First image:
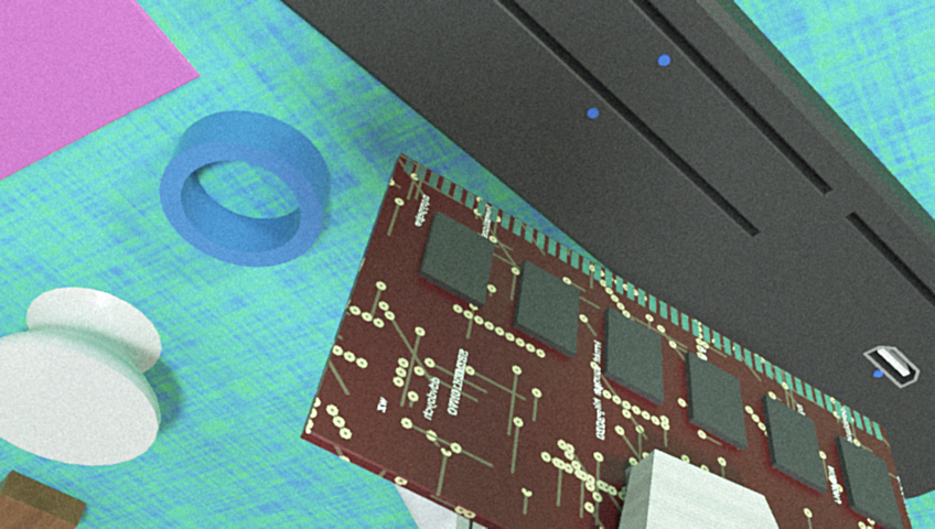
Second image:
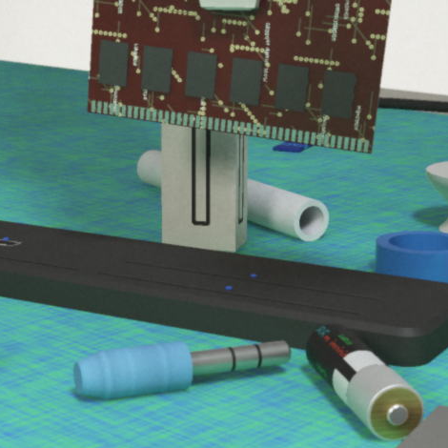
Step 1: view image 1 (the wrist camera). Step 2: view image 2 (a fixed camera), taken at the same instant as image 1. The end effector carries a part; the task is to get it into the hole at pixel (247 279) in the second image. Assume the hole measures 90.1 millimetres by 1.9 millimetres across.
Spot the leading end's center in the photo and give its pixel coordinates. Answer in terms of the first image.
(655, 301)

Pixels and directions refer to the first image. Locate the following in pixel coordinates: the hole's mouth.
(610, 99)

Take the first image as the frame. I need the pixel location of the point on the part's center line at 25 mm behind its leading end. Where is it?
(659, 420)

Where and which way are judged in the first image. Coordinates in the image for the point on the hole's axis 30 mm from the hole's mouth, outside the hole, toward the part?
(615, 206)

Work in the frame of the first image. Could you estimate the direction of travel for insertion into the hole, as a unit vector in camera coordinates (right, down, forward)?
[0.07, -0.69, 0.72]

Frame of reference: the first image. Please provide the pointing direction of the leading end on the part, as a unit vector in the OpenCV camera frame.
[0.12, -0.60, 0.79]

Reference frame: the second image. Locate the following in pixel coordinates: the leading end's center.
(225, 132)

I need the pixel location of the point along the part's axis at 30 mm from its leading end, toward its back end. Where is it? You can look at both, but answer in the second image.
(234, 34)

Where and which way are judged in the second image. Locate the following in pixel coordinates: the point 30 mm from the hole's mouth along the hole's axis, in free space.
(248, 184)

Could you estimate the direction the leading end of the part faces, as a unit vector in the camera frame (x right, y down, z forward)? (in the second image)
[-0.07, 0.93, 0.35]

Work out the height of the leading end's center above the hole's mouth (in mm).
45.8 mm

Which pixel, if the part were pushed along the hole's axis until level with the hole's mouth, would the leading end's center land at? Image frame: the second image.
(224, 276)

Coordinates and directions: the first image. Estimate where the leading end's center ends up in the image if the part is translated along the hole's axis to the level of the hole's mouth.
(639, 124)

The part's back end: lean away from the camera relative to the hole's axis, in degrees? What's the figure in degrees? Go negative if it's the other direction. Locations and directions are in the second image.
-5

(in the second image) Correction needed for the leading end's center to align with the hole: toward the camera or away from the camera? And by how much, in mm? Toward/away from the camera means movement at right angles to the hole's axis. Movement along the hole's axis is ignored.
toward, 3.3 mm

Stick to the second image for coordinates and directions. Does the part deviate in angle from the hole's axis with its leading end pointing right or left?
left

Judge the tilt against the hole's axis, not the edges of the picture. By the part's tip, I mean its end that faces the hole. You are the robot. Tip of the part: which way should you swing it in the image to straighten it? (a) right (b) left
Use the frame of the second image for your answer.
a

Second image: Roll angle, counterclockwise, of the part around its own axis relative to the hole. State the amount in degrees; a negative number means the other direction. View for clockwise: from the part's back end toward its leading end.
14

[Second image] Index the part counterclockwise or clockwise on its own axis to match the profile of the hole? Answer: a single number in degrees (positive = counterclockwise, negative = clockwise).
-14

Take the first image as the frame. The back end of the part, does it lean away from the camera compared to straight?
No

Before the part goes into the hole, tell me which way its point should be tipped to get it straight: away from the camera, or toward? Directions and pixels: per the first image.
Toward
